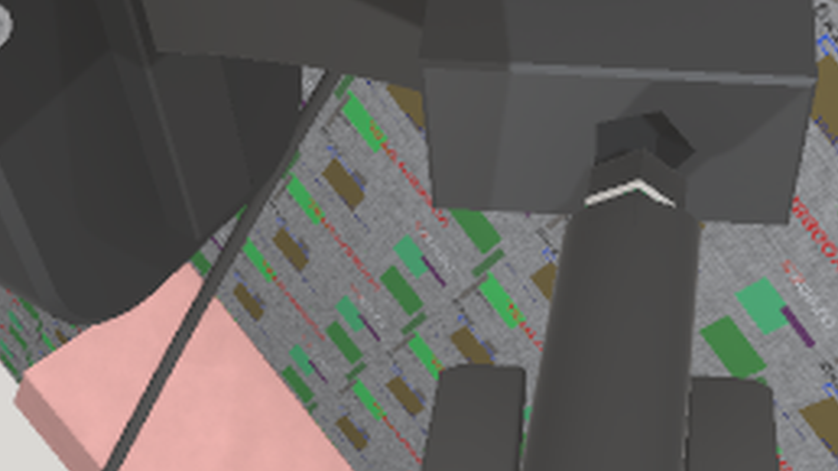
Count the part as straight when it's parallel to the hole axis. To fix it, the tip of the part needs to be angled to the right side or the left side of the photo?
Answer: It needs to be angled to the left side.

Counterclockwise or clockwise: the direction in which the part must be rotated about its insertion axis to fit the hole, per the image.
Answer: clockwise

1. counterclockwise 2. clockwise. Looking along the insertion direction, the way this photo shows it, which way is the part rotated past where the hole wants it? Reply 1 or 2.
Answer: 1

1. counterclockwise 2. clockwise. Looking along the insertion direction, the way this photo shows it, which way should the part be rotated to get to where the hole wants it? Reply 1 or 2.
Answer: 2

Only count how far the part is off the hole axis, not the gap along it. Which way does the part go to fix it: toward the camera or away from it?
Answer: Toward the camera, 2.1 mm.

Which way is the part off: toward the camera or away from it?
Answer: Away from the camera, 2.1 mm.

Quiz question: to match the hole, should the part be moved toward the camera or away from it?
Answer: Toward it
